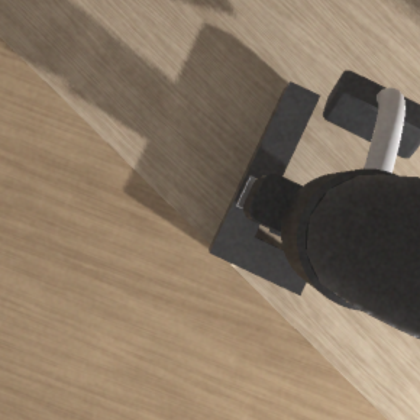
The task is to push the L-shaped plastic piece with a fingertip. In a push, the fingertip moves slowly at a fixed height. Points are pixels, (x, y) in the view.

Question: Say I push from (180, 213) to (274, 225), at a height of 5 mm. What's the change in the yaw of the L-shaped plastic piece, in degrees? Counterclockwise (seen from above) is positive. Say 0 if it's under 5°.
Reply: 33
